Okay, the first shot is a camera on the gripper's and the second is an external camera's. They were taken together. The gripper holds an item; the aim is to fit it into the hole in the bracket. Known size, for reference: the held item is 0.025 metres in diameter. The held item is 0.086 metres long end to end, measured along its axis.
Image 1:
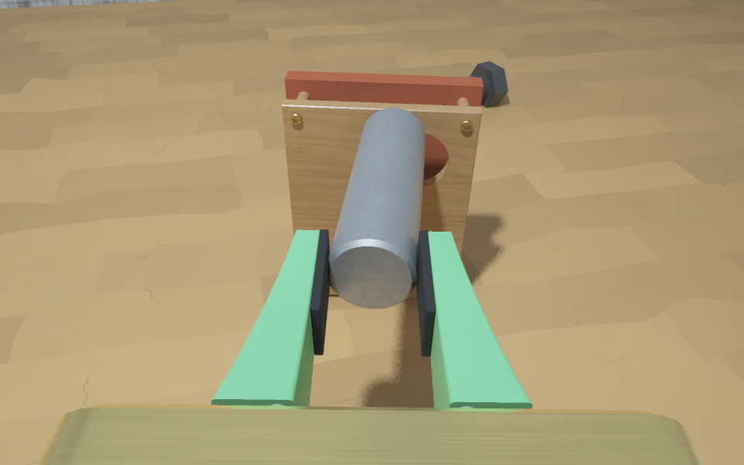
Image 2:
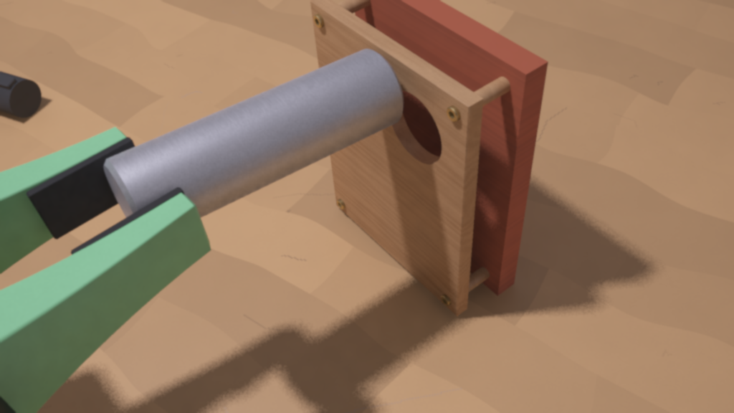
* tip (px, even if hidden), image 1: (394, 136)
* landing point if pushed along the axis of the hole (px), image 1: (394, 130)
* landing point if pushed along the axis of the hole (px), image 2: (393, 79)
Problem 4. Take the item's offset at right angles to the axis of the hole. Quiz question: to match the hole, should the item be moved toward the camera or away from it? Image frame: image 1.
Away from it
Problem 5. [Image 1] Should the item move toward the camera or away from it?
away
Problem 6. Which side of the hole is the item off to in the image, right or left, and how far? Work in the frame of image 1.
Left, 9.4 mm
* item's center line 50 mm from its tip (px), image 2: (241, 149)
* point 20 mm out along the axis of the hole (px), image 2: (365, 156)
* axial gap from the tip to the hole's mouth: 4.6 mm
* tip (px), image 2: (382, 85)
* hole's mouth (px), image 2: (414, 128)
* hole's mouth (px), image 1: (417, 161)
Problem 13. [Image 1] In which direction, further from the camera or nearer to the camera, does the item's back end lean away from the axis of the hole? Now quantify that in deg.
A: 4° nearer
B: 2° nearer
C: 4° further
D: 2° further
B
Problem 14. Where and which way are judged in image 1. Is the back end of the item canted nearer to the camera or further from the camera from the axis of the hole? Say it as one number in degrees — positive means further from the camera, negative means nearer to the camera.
-2
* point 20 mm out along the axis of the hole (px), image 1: (417, 187)
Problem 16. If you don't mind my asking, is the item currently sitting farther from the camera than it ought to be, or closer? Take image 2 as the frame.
closer
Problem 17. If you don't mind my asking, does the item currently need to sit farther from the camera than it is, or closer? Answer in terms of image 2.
farther
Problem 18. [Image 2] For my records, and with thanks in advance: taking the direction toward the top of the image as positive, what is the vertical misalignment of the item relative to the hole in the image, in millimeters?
+16.7 mm
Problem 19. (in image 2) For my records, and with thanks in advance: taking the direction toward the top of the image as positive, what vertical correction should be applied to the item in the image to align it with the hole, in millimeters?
-16.7 mm
